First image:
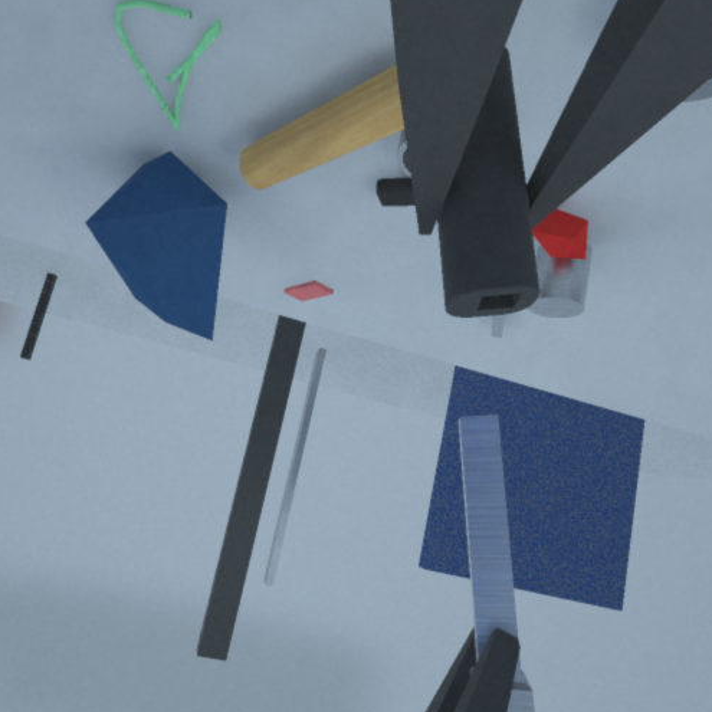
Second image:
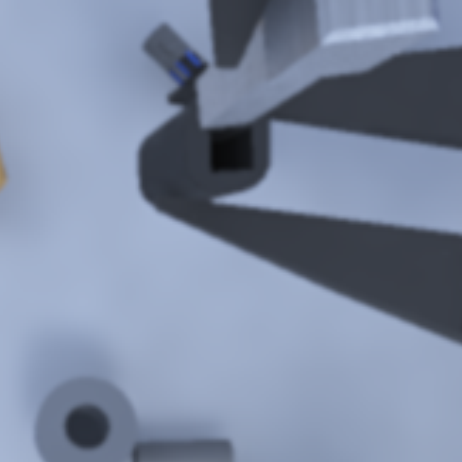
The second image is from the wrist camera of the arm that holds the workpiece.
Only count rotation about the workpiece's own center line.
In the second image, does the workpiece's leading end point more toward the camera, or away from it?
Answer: Away
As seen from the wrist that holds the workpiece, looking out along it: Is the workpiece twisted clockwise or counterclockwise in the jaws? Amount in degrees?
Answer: 7.1° counterclockwise
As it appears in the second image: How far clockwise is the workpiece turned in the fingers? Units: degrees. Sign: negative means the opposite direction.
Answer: -7.1
